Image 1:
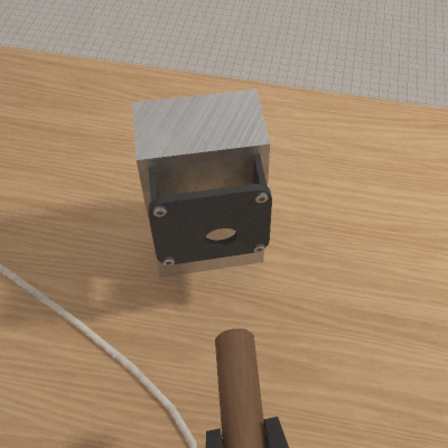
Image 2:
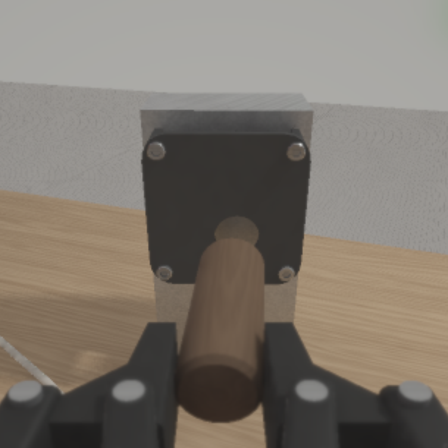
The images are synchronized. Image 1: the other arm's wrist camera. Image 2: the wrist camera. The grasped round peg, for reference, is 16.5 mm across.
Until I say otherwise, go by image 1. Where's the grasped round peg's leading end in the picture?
(234, 335)
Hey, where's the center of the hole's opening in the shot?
(221, 237)
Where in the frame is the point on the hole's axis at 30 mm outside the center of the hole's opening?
(230, 292)
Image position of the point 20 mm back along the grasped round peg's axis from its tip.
(238, 383)
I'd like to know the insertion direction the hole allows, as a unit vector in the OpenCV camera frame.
[-0.18, -0.75, 0.64]
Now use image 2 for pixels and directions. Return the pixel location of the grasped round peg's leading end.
(232, 265)
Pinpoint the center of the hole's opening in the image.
(236, 237)
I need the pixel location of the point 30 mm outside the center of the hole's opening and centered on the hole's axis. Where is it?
(237, 275)
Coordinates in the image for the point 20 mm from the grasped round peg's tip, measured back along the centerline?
(227, 307)
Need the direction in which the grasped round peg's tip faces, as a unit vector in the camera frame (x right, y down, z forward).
[0.07, -0.55, 0.83]
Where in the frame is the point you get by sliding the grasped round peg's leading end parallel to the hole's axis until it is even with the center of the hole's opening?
(231, 189)
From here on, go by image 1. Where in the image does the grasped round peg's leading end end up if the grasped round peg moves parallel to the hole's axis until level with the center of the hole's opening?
(216, 218)
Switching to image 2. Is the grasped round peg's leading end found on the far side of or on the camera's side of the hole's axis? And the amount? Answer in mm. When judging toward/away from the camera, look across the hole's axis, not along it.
18 mm to the camera's side
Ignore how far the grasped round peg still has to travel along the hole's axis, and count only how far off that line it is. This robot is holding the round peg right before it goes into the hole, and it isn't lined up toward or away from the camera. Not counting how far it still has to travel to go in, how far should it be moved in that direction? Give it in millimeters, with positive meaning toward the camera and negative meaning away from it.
-18 mm
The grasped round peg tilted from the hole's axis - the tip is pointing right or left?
right
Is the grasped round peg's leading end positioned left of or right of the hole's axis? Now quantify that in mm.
2 mm left
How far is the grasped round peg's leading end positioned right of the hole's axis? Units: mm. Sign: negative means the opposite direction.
-2
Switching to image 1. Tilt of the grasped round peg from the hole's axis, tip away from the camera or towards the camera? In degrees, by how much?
0 deg
